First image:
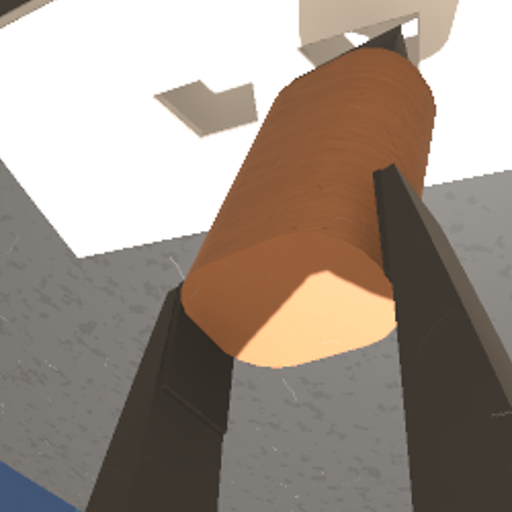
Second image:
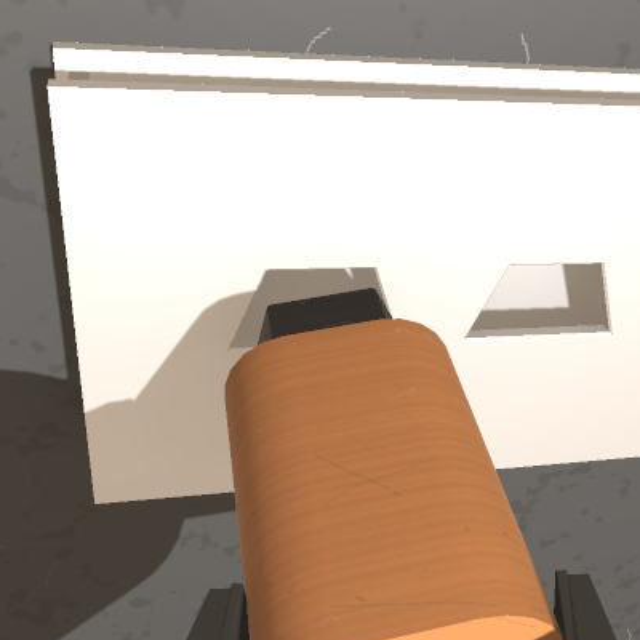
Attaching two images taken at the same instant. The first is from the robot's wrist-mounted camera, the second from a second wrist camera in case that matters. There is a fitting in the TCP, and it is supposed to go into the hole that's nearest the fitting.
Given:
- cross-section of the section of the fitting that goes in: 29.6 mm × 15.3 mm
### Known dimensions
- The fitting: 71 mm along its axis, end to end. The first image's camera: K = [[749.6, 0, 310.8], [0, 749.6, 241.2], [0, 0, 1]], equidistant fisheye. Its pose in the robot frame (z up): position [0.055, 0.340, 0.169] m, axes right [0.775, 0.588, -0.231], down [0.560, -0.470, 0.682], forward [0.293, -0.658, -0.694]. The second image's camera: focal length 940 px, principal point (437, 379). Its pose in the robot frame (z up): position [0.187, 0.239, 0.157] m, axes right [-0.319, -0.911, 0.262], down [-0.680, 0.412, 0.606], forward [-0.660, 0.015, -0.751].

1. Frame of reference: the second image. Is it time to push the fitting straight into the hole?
No. Roll the fitting 10° clockwise, as seen from its back end. Then guide it straight in.
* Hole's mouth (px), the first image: (368, 60)
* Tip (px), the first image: (363, 77)
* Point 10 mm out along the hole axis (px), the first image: (361, 82)
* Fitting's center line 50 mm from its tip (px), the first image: (315, 218)
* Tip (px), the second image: (325, 330)
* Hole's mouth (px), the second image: (318, 309)
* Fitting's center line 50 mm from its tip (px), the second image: (381, 554)
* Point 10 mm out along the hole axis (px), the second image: (328, 341)
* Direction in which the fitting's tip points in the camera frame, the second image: [-0.24, -0.63, 0.74]
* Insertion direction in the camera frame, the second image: [-0.26, -0.61, 0.75]
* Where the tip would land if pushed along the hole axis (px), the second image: (318, 308)
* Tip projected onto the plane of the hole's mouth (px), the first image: (369, 61)
